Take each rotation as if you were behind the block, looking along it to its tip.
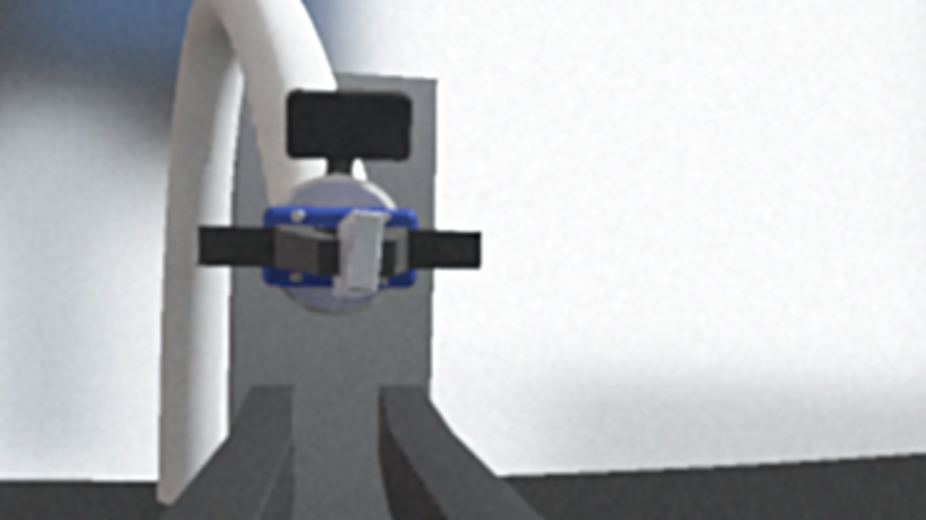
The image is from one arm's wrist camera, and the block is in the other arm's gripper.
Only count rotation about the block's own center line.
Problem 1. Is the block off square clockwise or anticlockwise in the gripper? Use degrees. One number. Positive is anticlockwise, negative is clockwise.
5

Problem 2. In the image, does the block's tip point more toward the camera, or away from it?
Toward
